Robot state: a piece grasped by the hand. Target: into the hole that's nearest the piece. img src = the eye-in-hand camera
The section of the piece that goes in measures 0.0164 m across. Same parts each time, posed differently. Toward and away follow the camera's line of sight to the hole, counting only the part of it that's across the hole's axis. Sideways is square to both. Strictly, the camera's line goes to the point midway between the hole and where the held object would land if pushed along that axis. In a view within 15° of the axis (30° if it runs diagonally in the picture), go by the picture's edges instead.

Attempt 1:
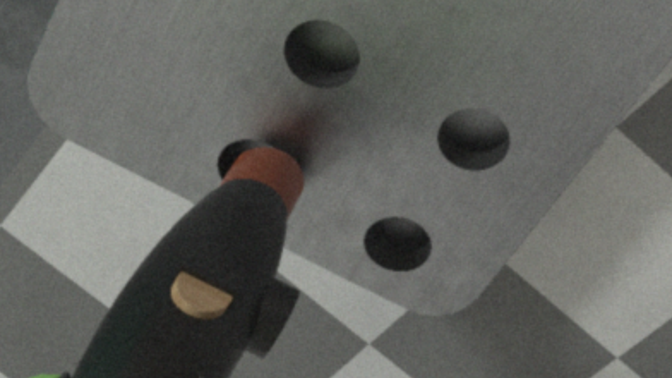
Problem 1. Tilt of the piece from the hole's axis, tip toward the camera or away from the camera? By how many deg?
1° toward
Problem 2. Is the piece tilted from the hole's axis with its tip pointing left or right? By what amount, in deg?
0°
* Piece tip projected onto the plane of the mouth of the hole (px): (274, 168)

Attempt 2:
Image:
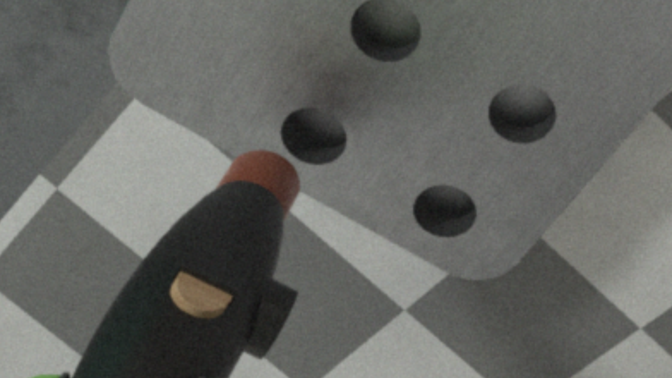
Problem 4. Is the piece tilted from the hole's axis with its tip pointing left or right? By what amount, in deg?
0°
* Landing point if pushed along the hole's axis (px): (289, 138)

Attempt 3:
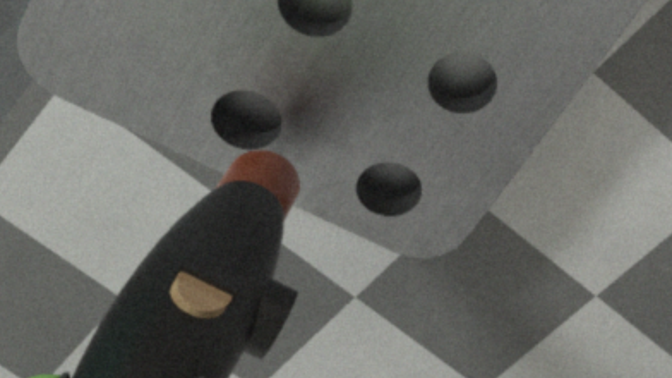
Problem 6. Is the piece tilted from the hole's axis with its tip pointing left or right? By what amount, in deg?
4° right
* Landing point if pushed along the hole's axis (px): (278, 149)
